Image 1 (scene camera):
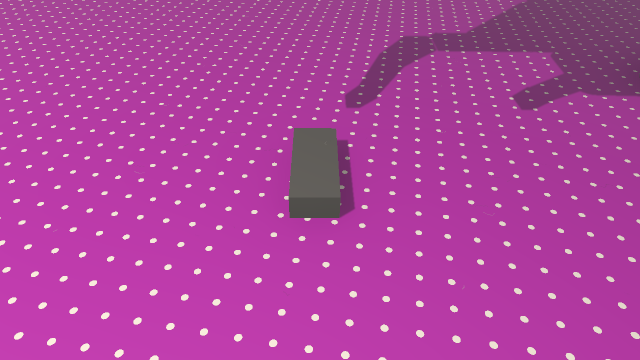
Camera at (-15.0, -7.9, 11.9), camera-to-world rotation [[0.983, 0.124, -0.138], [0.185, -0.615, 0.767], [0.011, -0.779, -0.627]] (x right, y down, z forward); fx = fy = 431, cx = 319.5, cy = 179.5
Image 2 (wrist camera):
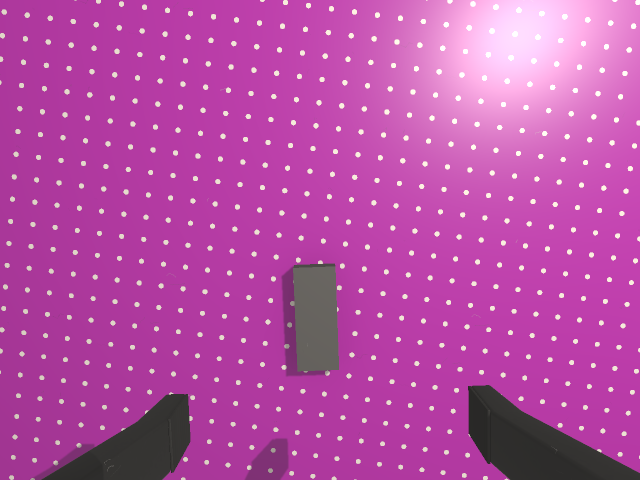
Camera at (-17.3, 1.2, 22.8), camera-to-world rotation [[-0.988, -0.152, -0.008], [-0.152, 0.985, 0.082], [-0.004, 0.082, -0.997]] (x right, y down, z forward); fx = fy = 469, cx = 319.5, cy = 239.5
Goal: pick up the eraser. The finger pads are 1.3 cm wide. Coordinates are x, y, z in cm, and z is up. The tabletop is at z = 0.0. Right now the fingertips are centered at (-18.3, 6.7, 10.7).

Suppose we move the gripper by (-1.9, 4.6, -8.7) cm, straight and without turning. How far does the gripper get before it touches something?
All the way
